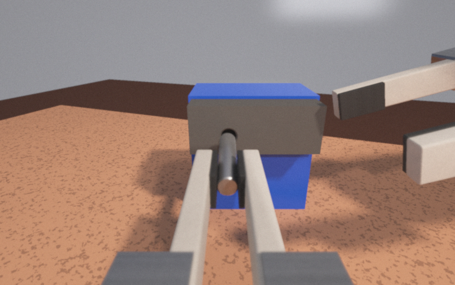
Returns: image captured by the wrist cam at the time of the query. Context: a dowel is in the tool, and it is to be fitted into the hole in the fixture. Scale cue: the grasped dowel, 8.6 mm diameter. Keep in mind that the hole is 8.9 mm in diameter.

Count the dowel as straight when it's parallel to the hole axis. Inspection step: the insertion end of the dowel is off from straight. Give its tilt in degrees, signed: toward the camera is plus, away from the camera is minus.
2°
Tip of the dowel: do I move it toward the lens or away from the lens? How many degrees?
Away from the lens, 2°
